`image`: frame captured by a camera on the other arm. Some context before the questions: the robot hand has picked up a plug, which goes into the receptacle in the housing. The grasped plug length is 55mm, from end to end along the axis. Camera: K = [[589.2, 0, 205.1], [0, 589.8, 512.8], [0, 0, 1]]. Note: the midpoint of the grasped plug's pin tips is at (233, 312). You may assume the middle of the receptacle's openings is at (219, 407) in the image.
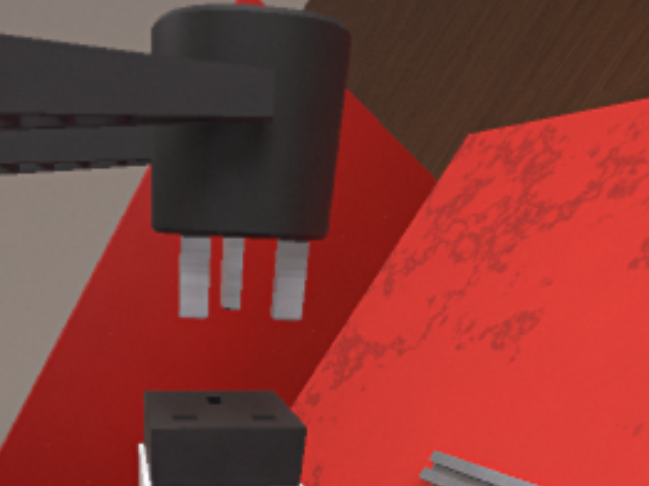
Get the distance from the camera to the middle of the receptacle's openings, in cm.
17.3 cm

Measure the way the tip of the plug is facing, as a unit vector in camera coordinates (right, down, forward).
[-0.04, 0.89, 0.45]

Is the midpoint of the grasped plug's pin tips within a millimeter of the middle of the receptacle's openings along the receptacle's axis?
No

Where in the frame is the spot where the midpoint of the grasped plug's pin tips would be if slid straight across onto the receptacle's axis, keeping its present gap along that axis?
(225, 305)

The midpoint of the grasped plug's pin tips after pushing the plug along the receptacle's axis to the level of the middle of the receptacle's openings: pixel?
(227, 421)

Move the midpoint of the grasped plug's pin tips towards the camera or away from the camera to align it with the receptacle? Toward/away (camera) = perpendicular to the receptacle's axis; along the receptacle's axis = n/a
Away

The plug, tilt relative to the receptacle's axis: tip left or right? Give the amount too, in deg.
0°

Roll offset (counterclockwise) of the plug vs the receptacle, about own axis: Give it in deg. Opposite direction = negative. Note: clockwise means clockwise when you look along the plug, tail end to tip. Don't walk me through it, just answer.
-2
